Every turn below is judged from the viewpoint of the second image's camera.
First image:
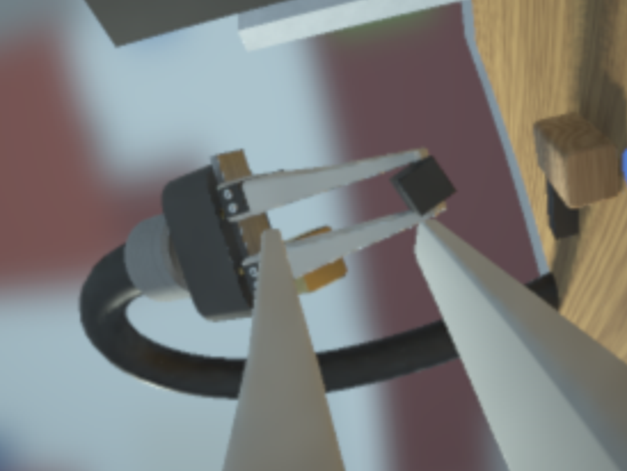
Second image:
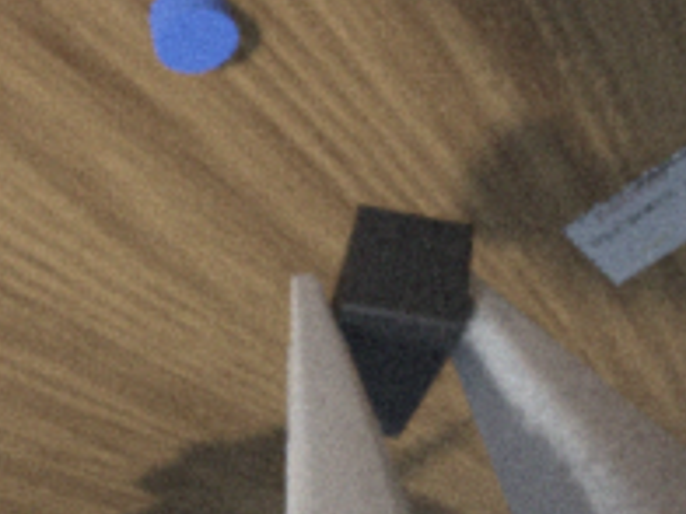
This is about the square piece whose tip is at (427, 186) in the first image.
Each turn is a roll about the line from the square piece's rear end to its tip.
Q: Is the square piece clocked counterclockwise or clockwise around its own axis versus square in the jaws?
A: clockwise
